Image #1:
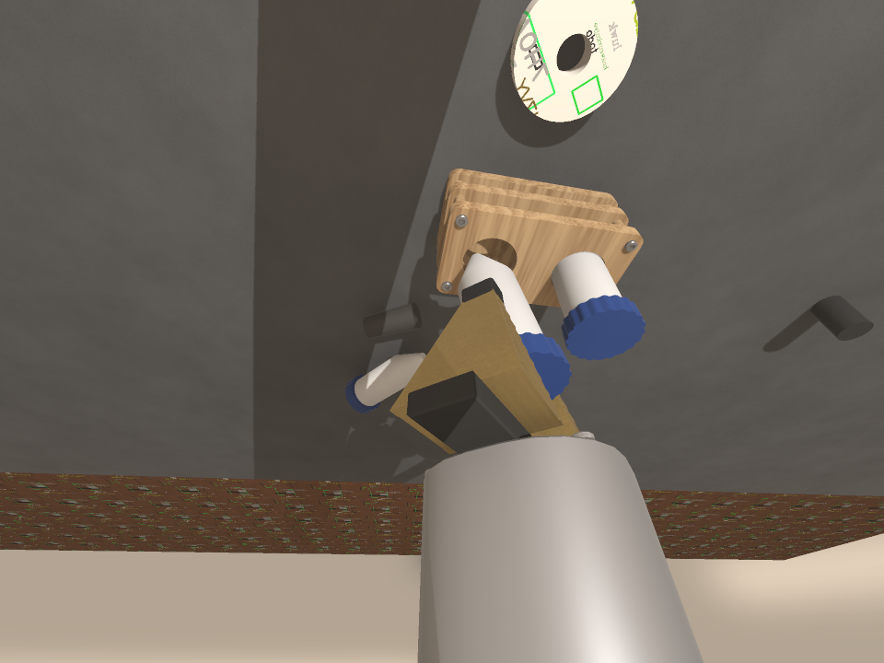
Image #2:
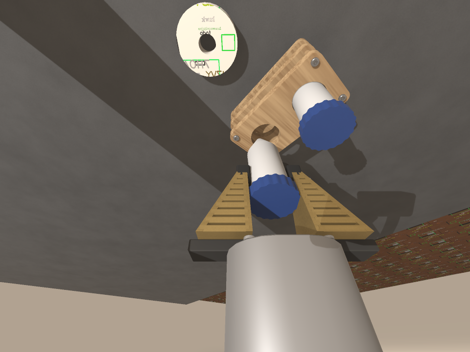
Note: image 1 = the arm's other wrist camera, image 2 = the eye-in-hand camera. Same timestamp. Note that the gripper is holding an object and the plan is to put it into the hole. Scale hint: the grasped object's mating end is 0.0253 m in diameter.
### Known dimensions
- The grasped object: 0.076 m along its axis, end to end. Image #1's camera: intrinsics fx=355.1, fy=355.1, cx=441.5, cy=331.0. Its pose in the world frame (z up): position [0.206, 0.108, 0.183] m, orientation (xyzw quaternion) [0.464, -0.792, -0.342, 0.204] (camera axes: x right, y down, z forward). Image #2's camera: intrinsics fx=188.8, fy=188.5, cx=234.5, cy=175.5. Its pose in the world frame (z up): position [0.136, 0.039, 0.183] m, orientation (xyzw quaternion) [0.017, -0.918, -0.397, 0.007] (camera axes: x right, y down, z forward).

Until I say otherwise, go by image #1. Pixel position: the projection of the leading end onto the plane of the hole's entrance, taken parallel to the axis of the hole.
(476, 258)
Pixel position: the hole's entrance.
(489, 261)
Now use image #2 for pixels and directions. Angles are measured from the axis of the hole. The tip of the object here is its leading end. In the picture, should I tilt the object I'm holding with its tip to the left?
No
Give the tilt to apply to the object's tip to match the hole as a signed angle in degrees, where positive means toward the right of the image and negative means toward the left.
+3°
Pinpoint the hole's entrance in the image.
(265, 136)
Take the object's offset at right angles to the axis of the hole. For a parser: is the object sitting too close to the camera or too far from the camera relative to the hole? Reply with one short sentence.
It is too far from the camera.
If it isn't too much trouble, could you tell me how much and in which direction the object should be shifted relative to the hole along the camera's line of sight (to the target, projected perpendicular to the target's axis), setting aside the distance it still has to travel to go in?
3.2 mm toward the camera
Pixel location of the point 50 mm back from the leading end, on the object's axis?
(267, 175)
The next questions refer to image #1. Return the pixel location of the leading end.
(476, 259)
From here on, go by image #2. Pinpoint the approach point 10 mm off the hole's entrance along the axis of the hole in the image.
(266, 143)
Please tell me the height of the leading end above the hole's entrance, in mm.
0.6 mm
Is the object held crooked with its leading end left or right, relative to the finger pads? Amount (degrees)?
left, 1°
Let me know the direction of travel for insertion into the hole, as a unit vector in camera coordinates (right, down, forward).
[0.00, -0.73, 0.69]
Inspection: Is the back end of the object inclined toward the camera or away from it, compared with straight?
The back end is inclined 7° toward the camera.
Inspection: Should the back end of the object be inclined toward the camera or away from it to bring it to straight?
The back end should be inclined 7° away from the camera.
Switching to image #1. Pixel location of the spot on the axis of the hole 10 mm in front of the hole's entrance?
(491, 274)
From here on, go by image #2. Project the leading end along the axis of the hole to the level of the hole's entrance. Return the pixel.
(259, 141)
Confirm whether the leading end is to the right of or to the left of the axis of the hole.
left
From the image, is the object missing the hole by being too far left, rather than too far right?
Yes
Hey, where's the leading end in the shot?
(259, 141)
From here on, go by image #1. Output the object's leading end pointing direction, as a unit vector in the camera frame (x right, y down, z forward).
[-0.13, -0.68, 0.72]
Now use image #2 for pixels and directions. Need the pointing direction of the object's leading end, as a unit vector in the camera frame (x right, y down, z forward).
[-0.01, -0.63, 0.78]
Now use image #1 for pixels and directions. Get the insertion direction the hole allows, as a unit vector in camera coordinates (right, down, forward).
[-0.01, -0.73, 0.68]
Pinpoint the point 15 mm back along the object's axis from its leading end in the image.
(483, 277)
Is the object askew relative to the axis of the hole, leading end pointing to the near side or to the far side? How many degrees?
far side, 2°
